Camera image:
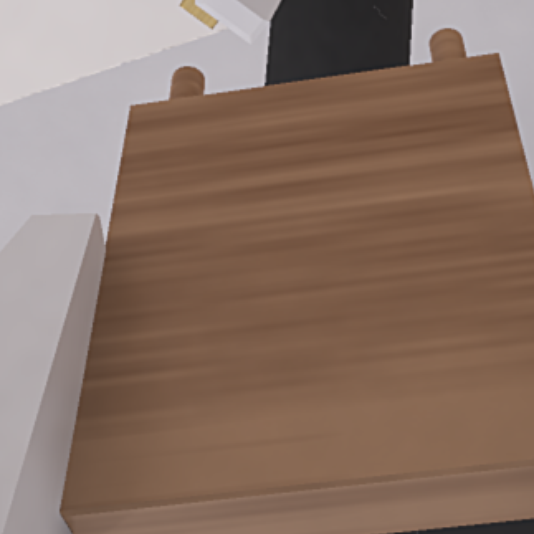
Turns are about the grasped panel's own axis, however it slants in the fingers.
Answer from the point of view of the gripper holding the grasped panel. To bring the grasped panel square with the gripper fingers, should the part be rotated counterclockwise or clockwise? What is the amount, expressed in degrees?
clockwise, 8°

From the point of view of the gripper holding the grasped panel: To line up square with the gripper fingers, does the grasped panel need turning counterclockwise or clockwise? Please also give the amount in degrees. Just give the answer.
clockwise, 8°
